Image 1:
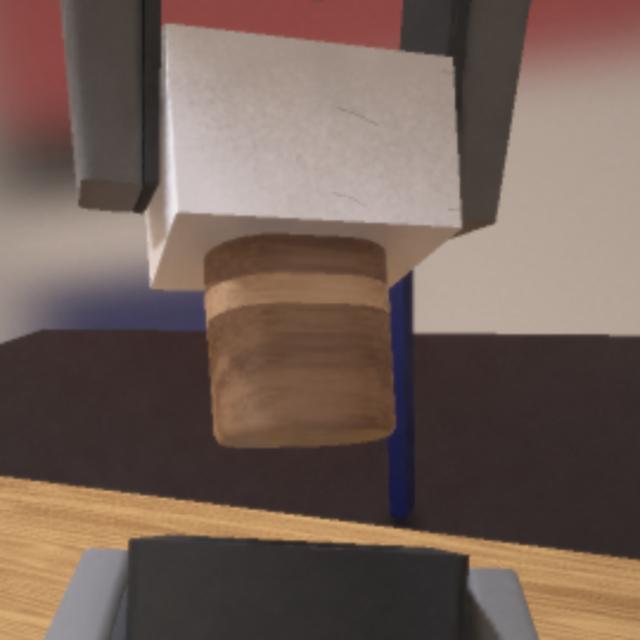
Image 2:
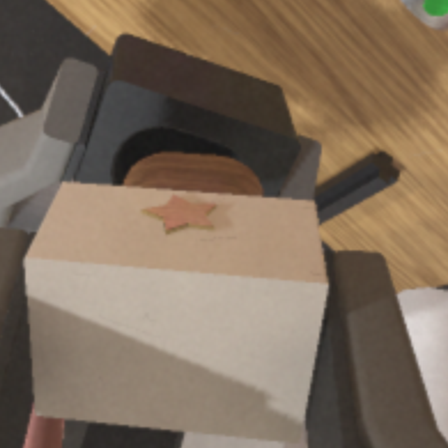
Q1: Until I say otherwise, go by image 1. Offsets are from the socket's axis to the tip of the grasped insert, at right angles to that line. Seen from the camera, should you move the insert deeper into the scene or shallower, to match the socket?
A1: Shallower
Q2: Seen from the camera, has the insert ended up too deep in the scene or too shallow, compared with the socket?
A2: Too deep
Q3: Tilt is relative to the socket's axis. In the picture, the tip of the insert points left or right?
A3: right
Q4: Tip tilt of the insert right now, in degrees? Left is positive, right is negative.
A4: -6°
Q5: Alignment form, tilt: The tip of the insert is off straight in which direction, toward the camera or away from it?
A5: The tip is off straight by 2° toward the camera.
